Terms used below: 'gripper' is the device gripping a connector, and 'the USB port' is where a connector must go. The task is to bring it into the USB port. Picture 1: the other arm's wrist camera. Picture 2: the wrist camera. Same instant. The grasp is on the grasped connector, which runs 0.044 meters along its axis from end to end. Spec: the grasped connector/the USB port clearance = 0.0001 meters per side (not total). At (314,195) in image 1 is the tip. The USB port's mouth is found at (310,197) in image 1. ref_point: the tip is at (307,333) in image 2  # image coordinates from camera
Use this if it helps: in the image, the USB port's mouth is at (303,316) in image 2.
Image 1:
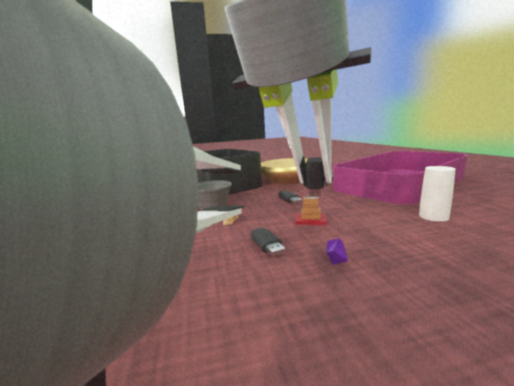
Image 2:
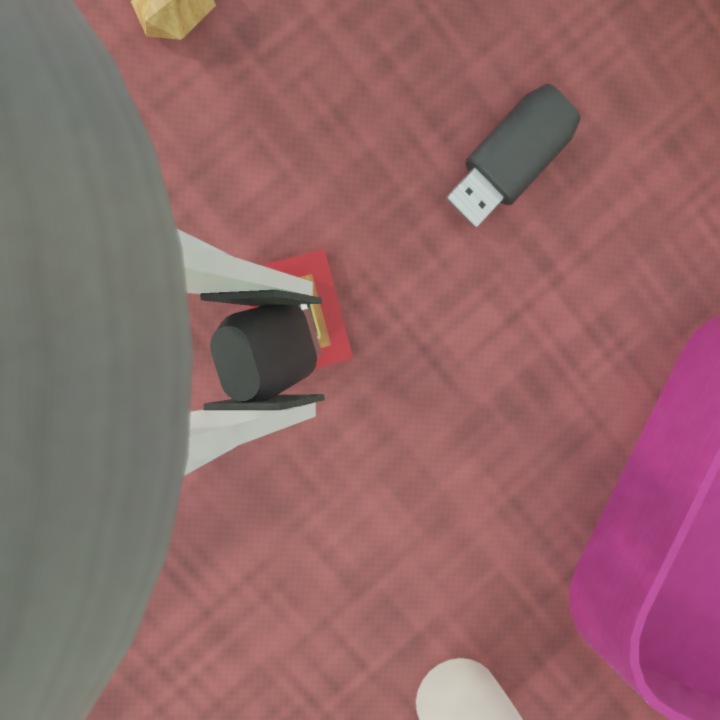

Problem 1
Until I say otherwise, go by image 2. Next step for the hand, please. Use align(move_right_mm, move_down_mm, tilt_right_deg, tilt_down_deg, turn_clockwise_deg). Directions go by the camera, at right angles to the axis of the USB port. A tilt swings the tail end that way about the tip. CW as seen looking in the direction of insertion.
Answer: align(-0.9, -4.3, 23, -6, 1)

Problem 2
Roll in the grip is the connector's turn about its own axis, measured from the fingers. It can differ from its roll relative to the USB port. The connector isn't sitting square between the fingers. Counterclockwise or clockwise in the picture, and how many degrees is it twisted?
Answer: Counterclockwise, 13°

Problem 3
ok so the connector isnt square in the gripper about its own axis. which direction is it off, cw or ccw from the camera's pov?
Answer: ccw

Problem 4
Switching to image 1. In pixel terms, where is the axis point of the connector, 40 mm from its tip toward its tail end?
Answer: (315,163)

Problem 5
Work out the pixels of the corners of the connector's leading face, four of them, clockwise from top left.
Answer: (309,193), (320,193), (320,196), (309,196)

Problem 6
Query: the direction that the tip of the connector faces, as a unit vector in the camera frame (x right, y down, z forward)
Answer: [0.14, 0.77, 0.62]

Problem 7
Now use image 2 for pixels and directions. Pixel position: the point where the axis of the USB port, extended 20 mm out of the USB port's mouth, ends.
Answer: (310,316)

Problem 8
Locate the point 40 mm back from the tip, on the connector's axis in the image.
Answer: (243,360)

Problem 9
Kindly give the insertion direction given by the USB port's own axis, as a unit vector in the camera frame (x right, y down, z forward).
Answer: [-0.15, -0.07, 0.99]

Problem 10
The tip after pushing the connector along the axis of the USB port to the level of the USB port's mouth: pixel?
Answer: (306,332)

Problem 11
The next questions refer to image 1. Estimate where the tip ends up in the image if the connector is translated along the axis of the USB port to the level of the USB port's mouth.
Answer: (314,197)

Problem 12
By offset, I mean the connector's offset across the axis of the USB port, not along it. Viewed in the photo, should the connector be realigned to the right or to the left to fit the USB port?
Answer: Left

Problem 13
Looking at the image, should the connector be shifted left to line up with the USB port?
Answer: Yes
